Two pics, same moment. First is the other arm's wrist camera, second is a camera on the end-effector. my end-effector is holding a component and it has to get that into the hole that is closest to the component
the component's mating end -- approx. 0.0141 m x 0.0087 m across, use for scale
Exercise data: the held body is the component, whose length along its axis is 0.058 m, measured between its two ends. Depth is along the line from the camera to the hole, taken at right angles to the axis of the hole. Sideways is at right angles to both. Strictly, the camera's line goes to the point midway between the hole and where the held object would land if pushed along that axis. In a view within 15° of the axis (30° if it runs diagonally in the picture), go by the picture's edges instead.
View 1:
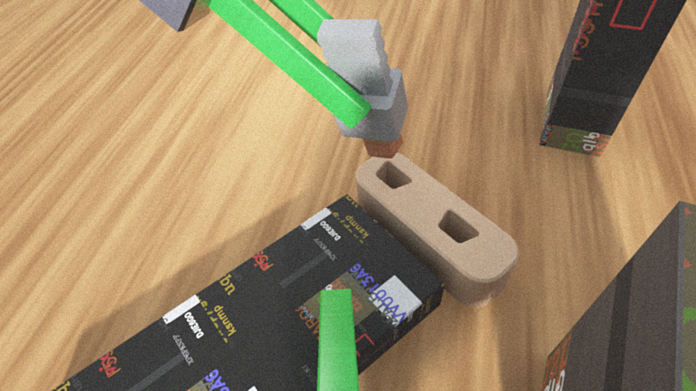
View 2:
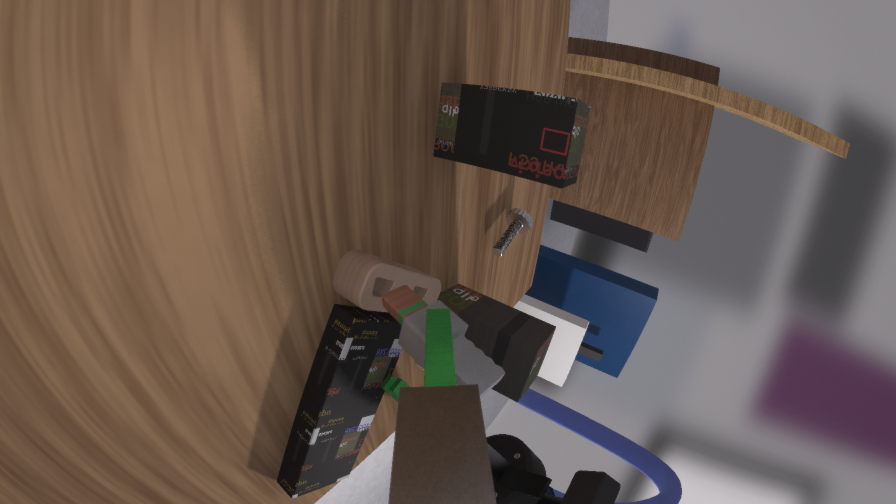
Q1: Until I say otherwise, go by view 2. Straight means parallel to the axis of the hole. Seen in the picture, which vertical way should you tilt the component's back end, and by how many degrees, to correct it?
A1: Up, 13°

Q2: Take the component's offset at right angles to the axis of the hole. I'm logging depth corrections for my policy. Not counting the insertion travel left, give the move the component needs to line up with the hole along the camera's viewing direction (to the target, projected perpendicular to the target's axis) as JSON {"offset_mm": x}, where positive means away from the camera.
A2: {"offset_mm": 5.4}

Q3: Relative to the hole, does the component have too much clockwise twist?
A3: No.
